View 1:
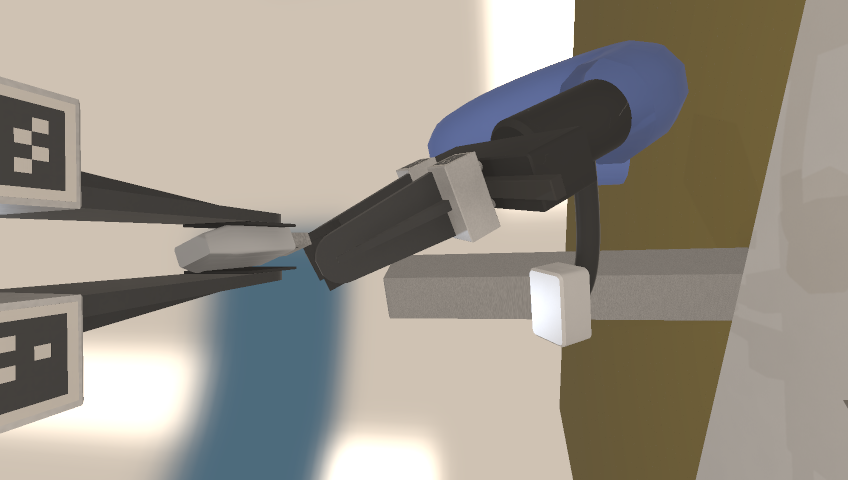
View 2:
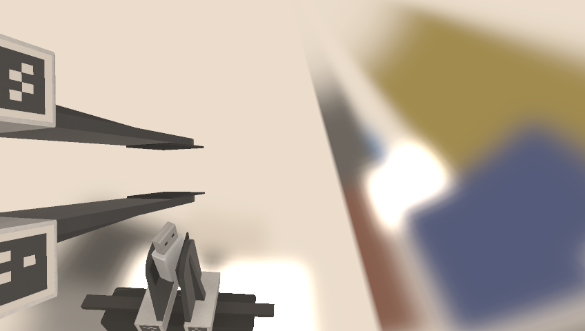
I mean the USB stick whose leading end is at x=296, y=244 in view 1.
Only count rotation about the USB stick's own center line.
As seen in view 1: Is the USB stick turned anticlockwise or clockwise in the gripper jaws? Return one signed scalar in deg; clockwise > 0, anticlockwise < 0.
-20
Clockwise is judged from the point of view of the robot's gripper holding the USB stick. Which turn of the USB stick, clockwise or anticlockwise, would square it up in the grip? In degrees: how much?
clockwise, 20°
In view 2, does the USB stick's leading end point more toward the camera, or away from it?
toward
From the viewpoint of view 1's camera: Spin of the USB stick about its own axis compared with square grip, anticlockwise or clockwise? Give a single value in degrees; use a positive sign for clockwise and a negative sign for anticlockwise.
-20
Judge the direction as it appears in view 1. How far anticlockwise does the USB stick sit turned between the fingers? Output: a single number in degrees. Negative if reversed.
+20
